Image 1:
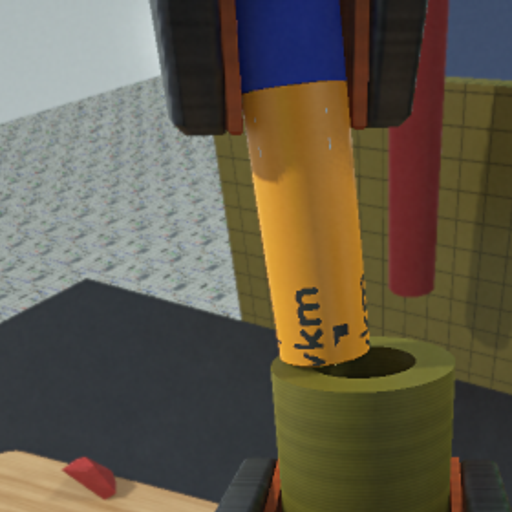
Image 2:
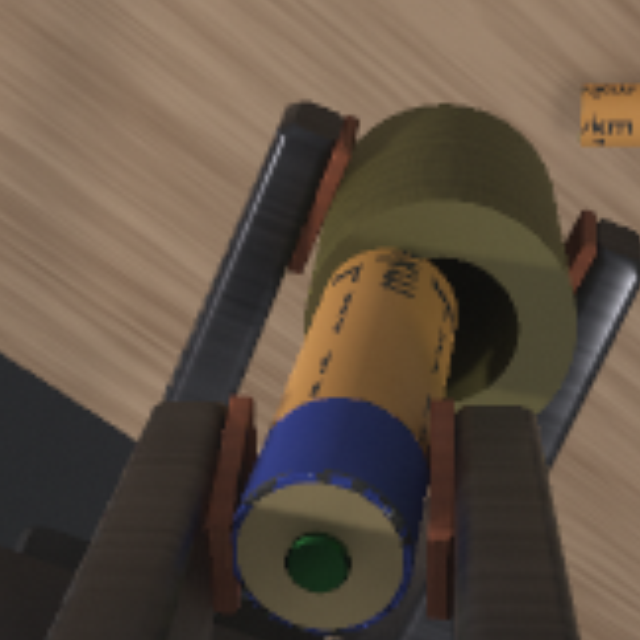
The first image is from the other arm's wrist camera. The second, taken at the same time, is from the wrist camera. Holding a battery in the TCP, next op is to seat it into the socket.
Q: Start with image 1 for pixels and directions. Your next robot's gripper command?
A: Swing the battery's tail end 4° right, pivoting on its tip. Shift the battery 5.8 mm right and 1.1 mm toward the camera. Then push it straight in.

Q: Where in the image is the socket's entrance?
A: (362, 361)

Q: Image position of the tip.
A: (325, 353)

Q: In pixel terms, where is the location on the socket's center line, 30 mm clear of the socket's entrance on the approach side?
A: (358, 148)

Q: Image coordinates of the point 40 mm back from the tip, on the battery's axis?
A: (289, 56)

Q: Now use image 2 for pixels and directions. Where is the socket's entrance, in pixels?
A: (439, 332)

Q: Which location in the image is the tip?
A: (389, 312)

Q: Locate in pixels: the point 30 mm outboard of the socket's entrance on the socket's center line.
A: (437, 469)

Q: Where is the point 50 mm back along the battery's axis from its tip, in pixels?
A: (319, 558)

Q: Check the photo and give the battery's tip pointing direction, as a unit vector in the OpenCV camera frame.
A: [0.17, -0.48, 0.86]

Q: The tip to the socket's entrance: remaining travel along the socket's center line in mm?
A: 1.1 mm

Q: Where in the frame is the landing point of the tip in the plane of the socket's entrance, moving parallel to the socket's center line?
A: (389, 308)

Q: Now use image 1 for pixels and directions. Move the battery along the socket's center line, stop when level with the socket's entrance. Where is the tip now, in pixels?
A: (325, 360)
